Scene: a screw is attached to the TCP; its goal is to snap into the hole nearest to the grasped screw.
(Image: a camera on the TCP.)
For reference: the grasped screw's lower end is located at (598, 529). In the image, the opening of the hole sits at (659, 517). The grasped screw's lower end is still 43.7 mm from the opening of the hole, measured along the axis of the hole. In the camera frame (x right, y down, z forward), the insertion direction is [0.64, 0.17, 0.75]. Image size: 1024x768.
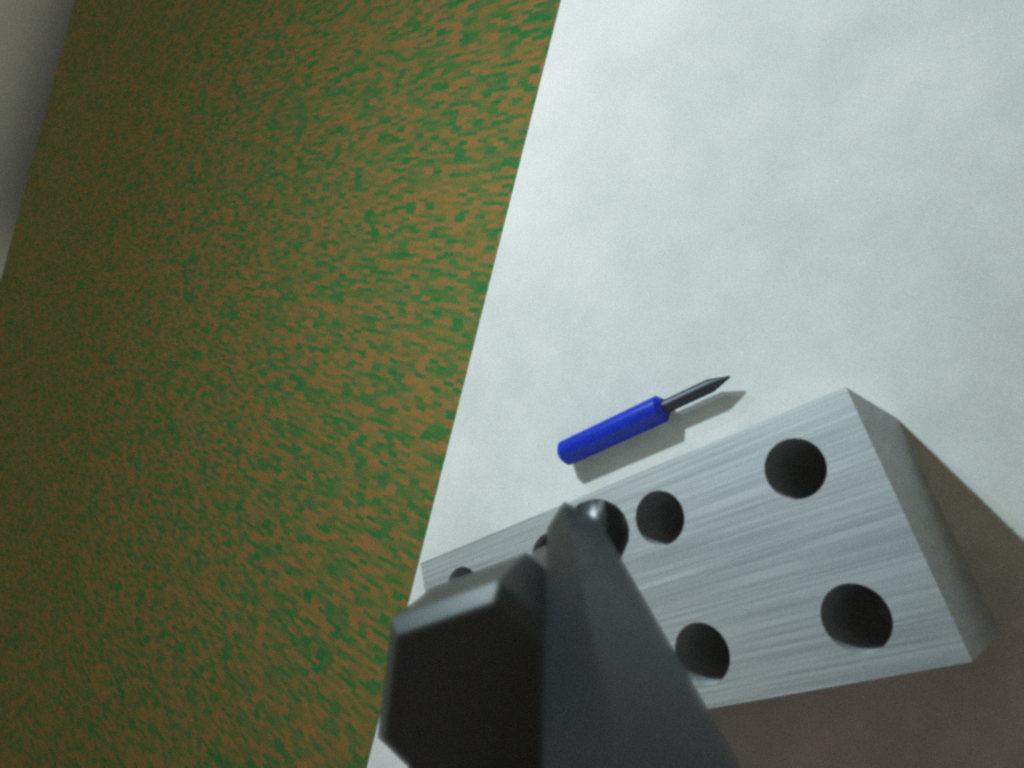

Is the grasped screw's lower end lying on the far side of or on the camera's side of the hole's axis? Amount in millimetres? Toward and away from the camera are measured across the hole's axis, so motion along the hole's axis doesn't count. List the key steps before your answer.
Tip at (598, 529), hole at (659, 517)
Gap along the axis ≈ 43.7 mm
Pushed straight in, it lands at (678, 531)
Its miss has a component of 19.2 px towards the camera
Scale that way ≈ 3.03 px/mm
Offset = 19.2 / 3.03 = 6.3 mm
Final answer: camera's side, 6.3 mm

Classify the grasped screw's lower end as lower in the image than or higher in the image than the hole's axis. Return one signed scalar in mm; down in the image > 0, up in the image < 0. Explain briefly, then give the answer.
Tip at (598, 529), hole at (659, 517)
Gap along the axis ≈ 43.7 mm
Pushed straight in, it lands at (678, 531)
Its miss has a component of 12.6 px down in the image
Scale that way ≈ 3.4 px/mm
Offset = 12.6 / 3.4 = 3.7 mm
Final answer: 3.7

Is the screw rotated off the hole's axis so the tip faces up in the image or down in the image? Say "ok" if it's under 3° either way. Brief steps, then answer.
Tip at (598, 529)
50 mm back along its center line: (558, 589)
If it were straight, that would be at (456, 526)
The difference has a component of 56.2 px down in the image
At about 5.55 px/mm, that's 56.2 / 5.55 = 10.1 mm
Its tail end leans asin(10.1 / 50) = 12° that way, so its tip points up in the image
Final answer: up

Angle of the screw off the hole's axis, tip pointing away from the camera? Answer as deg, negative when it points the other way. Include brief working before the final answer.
Tip at (598, 529)
50 mm back along its center line: (558, 589)
If it were straight, that would be at (456, 526)
The difference has a component of 84.7 px towards the camera
At about 4.09 px/mm, that's 84.7 / 4.09 = 20.7 mm
Its tail end leans asin(20.7 / 50) = 24° that way, so its tip points away from the camera
Final answer: 24

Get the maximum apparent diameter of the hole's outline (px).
55 px

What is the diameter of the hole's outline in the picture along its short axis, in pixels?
48 px

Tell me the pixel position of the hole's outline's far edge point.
(635, 517)

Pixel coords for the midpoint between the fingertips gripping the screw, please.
(523, 598)

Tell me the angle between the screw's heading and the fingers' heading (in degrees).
20°

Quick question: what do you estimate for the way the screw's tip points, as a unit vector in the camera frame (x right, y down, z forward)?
[0.26, 0.00, 0.97]
